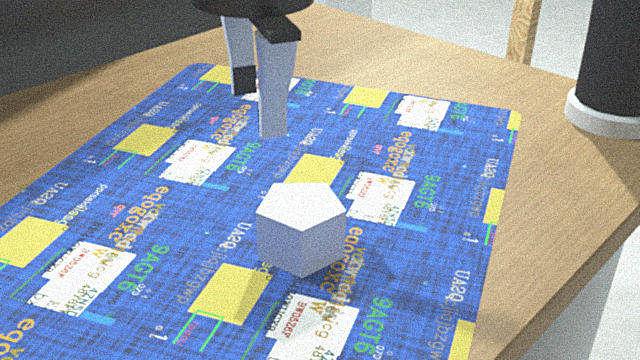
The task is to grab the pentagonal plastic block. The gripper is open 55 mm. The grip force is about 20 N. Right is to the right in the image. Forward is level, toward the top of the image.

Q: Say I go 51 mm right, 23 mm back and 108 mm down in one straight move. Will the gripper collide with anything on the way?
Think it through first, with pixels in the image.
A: Path of the gripper's tip: [257, 112] to [336, 271]
Height above the table: 115 mm to 7 mm
After 85 mm, a finger hits the pentagonal plastic block at [289, 205].
Answer: Yes
